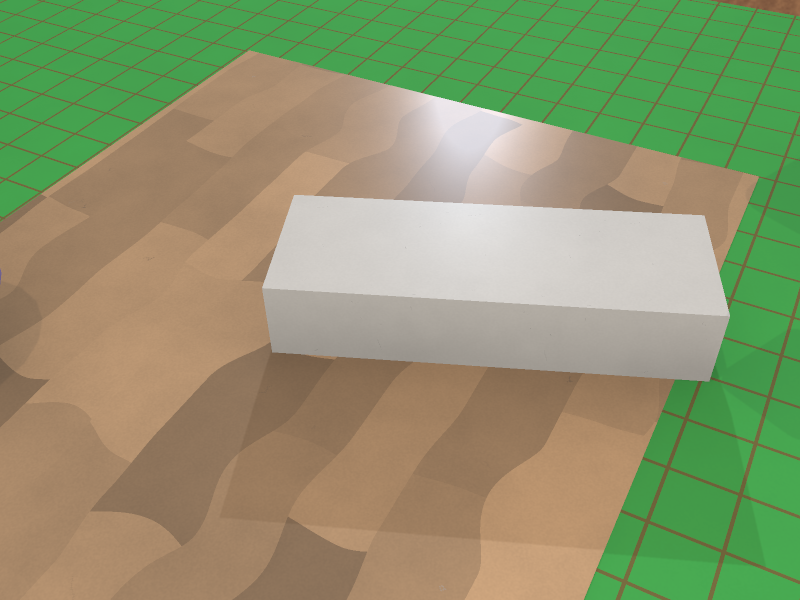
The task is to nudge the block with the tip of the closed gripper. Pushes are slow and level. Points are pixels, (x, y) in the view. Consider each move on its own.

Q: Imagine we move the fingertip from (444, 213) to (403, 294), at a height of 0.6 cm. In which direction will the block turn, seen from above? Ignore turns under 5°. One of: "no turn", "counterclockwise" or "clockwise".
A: counterclockwise

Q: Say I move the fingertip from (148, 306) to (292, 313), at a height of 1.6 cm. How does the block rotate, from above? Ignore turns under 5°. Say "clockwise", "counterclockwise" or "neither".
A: neither

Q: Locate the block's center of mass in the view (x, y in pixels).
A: (490, 283)

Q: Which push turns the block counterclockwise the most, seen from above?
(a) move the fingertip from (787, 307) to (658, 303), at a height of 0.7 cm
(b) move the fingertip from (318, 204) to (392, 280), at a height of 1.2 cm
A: (b)

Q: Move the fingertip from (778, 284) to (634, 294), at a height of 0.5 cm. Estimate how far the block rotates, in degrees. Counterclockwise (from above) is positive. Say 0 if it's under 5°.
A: 0

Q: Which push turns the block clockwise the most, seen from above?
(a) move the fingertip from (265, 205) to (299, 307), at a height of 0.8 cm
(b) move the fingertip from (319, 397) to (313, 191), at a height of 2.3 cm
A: (b)
